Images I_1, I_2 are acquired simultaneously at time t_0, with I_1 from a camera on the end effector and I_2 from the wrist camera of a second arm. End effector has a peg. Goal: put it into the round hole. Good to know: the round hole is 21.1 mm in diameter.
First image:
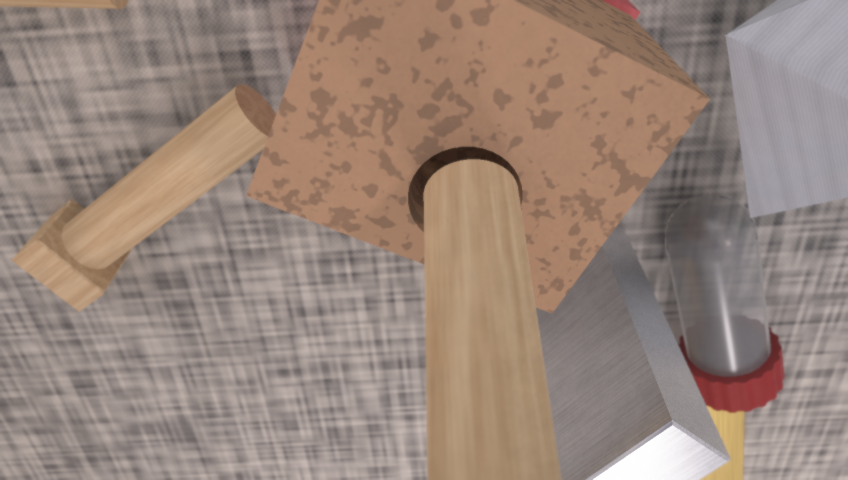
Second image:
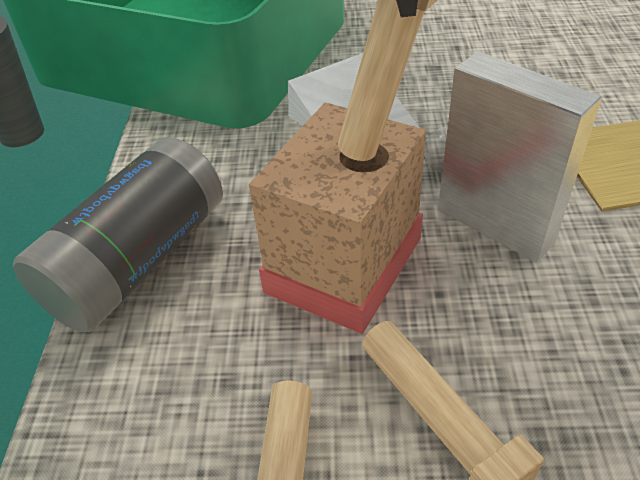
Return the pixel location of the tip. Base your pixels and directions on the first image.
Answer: (470, 195)
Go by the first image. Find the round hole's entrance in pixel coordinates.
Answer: (465, 198)
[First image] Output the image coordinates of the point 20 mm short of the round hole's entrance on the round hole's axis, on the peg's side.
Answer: (471, 261)
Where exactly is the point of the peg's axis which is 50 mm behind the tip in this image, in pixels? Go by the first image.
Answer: (492, 469)
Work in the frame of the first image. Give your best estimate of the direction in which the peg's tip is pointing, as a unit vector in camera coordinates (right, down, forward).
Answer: [-0.01, -0.74, 0.67]
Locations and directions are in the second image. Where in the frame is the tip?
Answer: (357, 147)
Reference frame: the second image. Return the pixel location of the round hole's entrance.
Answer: (364, 156)
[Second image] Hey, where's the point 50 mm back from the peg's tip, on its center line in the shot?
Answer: (390, 40)
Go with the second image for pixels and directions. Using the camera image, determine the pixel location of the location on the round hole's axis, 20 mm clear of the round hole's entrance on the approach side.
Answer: (364, 116)
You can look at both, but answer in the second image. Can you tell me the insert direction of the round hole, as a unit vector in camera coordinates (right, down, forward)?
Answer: [0.05, 0.69, 0.72]
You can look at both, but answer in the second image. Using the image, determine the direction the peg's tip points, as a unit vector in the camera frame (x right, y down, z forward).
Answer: [-0.20, 0.67, 0.71]
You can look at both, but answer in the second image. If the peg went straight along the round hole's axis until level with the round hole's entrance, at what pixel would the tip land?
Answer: (357, 155)
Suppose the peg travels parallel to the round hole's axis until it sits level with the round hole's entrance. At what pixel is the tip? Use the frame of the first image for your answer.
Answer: (469, 184)
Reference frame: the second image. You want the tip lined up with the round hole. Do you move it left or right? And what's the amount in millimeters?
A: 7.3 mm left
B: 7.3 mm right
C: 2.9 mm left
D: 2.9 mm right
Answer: D
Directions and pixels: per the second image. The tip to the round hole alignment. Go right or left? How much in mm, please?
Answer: Right, 2.9 mm
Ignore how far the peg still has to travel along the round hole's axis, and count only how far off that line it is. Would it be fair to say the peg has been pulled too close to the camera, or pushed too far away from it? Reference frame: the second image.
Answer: pushed
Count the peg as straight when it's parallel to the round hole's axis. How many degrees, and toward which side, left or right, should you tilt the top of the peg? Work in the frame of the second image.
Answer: 14.5 degrees, left
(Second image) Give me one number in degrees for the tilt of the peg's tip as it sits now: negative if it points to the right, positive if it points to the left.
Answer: +14.5°
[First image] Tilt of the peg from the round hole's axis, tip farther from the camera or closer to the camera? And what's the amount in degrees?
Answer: Closer, 14.4°
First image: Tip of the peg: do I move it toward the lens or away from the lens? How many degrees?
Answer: Away from the lens, 14.4°
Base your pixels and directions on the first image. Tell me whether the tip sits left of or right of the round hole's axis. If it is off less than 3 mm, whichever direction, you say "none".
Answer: none
